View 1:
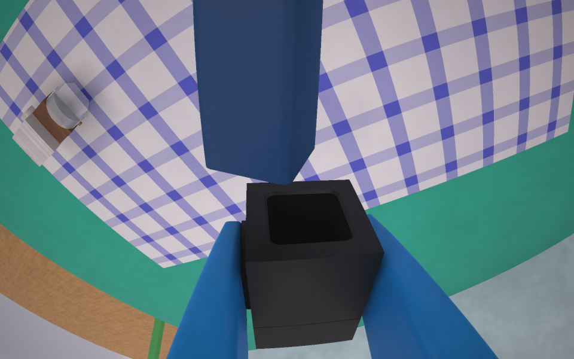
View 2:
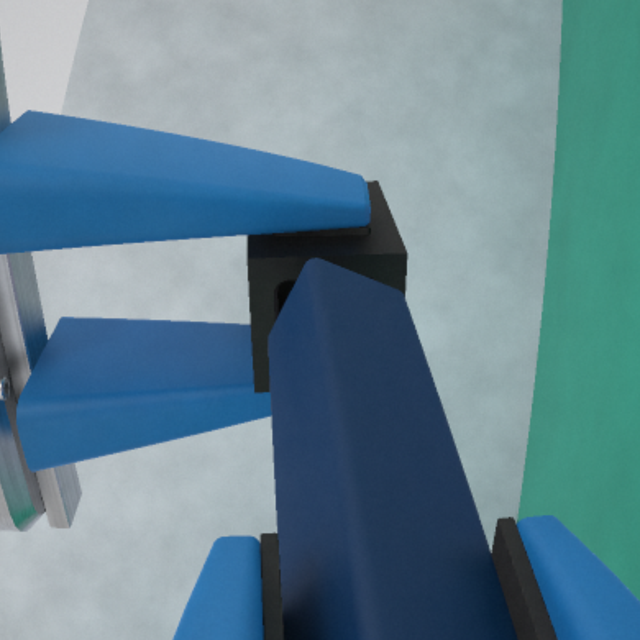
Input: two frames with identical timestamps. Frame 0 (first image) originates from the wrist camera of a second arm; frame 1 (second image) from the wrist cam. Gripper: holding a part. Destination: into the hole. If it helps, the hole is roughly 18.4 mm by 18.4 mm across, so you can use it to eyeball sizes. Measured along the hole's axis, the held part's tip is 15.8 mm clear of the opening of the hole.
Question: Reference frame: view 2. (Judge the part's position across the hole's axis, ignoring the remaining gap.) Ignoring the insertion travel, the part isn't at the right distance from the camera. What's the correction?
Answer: Move it farther from the camera.
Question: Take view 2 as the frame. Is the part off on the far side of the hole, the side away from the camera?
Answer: No
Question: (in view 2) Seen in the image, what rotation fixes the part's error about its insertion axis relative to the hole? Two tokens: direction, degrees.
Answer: anticlockwise 26
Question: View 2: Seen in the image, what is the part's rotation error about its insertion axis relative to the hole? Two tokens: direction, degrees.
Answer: clockwise 26
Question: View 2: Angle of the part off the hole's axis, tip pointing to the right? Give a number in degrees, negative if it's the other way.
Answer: 0
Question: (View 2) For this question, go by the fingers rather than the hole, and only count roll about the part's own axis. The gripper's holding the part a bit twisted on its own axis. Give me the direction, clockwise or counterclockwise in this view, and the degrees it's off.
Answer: Clockwise, 26°
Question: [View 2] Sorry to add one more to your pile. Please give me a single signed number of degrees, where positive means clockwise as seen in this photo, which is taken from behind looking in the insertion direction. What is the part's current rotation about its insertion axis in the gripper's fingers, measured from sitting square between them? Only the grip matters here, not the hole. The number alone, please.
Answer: 26
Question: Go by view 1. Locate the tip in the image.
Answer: [262, 155]
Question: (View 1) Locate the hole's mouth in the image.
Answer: [307, 213]
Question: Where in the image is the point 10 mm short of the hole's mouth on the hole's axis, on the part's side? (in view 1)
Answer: [309, 177]
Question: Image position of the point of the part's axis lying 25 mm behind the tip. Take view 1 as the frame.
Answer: [261, 30]
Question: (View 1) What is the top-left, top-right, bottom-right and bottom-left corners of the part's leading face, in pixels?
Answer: [202, 167], [244, 132], [316, 145], [289, 186]
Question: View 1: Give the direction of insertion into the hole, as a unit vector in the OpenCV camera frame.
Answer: [-0.02, 0.85, 0.53]
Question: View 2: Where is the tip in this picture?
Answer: [336, 319]
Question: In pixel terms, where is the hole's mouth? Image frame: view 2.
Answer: [327, 325]
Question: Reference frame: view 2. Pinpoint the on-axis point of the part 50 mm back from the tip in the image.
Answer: [375, 531]
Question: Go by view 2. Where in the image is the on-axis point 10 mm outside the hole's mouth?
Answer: [332, 353]
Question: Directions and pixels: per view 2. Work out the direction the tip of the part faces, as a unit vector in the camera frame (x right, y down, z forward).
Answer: [-0.08, -0.56, 0.82]
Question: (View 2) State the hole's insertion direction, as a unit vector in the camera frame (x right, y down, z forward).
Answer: [-0.08, -0.56, 0.82]
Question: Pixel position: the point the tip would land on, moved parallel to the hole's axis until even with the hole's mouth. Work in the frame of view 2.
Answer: [328, 277]
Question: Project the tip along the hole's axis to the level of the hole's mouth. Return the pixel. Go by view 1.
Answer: [264, 215]
